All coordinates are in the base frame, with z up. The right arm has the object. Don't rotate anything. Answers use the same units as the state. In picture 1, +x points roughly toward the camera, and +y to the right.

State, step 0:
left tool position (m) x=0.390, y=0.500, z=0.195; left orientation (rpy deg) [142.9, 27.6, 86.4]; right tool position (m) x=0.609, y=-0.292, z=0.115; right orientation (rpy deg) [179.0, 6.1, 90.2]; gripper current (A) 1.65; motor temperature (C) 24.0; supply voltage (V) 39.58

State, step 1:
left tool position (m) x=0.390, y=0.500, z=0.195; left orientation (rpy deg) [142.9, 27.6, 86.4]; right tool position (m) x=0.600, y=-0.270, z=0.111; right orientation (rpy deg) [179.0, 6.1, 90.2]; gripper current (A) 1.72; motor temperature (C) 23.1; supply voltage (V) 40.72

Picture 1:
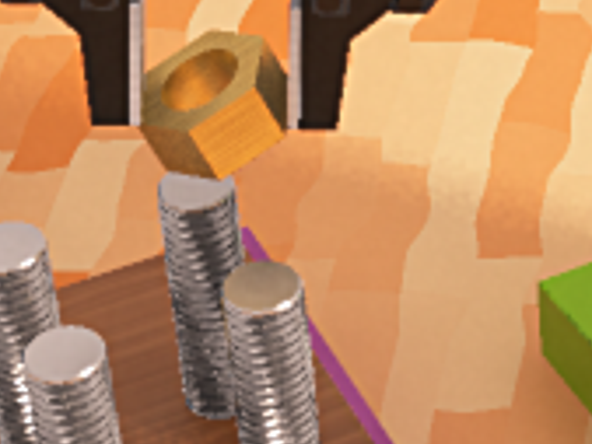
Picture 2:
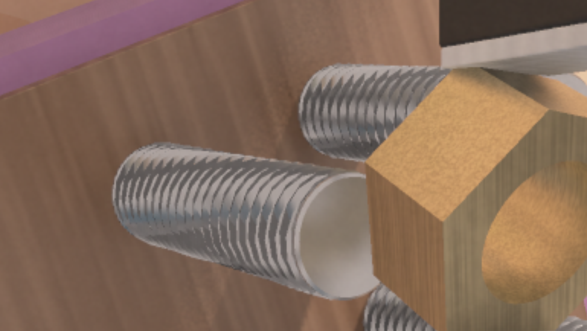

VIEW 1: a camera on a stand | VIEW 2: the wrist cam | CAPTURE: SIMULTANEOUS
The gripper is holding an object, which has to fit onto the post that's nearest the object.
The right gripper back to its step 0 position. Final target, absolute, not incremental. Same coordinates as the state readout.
x=0.609, y=-0.292, z=0.115
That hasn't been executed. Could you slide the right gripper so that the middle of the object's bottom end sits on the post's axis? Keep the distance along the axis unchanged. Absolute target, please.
x=0.596, y=-0.279, z=0.111
